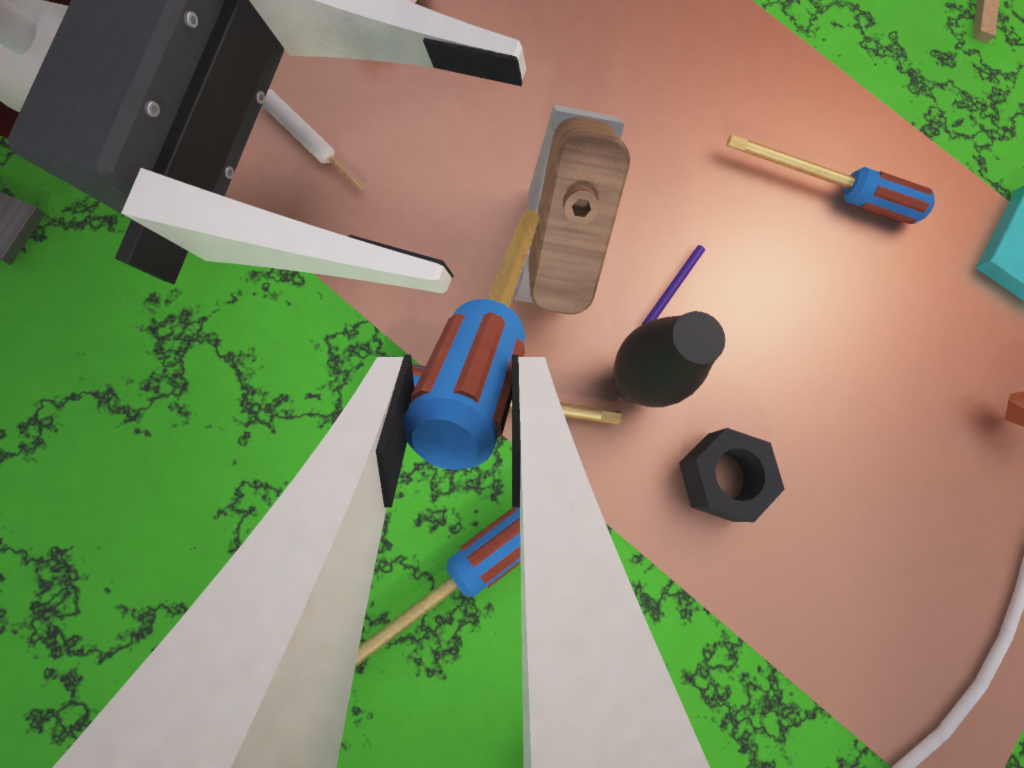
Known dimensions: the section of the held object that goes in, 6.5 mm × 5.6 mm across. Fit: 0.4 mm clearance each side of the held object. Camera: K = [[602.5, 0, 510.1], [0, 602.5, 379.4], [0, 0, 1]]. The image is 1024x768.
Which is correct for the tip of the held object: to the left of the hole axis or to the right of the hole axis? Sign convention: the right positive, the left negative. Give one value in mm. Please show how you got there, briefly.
Tip at [530, 217], hole at [581, 208]
Gap along the axis ≈ 8.9 mm
Pushed straight in, it lands at [529, 209]
Its miss has a component of 50.8 px to the left
Scale that way ≈ 2.76 px/mm
Offset = 50.8 / 2.76 = 18.4 mm
=> -18.4
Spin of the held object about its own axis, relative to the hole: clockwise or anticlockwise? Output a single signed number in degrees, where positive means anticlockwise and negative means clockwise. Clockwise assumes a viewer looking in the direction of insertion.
+10
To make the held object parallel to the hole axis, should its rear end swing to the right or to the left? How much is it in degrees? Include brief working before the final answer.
Tip at [530, 217]
50 mm back along its center line: [505, 284]
If it were straight, that would be at [535, 270]
The difference has a component of 33.0 px to the left
At about 3.5 px/mm, that's 33.0 / 3.5 = 9.4 mm
Its rear end leans asin(9.4 / 50) = 11° that way, so its tip points to the right
=> 11° right
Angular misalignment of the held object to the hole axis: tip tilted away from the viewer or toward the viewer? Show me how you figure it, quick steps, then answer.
Tip at [530, 217]
50 mm back along its center line: [505, 284]
If it were straight, that would be at [535, 270]
The difference has a component of 7.4 px away from the viewer
At about 3.29 px/mm, that's 7.4 / 3.29 = 2.2 mm
Its rear end leans asin(2.2 / 50) = 3° that way, so its tip points toward the viewer
=> toward
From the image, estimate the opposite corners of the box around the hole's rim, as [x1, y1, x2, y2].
[572, 198, 590, 217]
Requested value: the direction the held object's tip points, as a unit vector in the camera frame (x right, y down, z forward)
[0.17, -0.60, 0.78]
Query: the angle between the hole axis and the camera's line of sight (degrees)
17
